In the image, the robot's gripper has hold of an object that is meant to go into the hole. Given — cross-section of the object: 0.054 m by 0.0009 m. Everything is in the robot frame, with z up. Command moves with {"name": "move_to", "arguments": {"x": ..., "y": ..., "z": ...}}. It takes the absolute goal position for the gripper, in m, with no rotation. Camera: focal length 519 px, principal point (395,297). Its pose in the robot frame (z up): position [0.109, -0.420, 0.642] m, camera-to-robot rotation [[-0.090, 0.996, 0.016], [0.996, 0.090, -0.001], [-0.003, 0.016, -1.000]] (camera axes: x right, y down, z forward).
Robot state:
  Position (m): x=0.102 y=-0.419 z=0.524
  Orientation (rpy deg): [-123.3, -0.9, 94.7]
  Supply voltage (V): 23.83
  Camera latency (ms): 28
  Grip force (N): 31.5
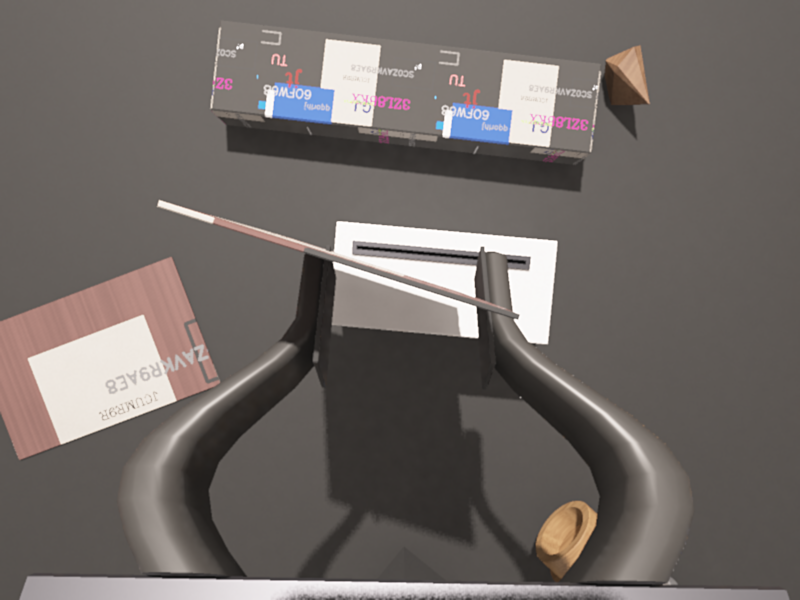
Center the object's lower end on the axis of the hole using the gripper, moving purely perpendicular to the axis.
{"name": "move_to", "arguments": {"x": 0.096, "y": -0.398, "z": 0.524}}
